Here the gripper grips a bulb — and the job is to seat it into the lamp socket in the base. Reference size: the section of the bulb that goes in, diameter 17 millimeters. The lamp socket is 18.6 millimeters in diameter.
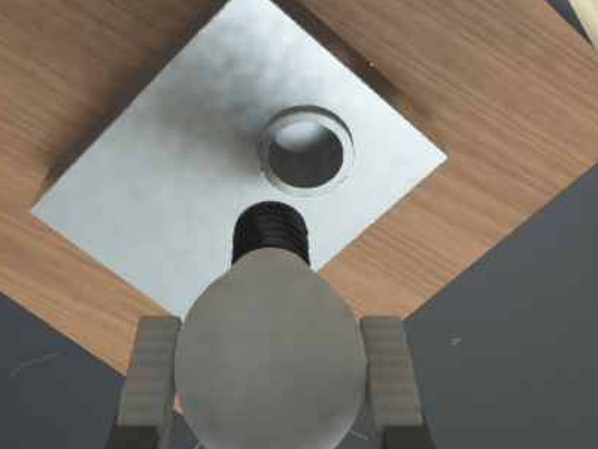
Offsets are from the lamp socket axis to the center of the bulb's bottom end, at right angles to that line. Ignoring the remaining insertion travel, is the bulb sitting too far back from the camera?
Yes.
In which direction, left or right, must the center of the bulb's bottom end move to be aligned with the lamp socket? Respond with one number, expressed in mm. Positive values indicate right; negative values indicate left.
8.9
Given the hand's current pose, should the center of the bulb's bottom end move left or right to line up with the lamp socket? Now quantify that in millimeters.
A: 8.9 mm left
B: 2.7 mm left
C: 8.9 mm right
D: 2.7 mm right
C
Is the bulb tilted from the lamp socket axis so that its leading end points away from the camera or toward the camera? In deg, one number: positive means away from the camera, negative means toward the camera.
0
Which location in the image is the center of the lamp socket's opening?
x=306, y=155
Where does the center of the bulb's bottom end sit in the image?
x=270, y=230
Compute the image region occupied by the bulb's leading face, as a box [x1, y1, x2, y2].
[236, 201, 304, 259]
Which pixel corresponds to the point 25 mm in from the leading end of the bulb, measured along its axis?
x=270, y=311
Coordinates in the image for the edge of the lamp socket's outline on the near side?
x=305, y=122
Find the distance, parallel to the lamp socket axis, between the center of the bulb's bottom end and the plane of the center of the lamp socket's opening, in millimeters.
18.6 mm
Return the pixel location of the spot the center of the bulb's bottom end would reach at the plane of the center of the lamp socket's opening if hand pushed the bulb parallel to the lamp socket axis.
x=270, y=184
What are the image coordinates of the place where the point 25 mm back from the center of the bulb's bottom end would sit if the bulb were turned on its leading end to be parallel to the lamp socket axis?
x=270, y=311
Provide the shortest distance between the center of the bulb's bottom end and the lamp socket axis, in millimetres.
11.7
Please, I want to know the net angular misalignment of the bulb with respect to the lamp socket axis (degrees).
0
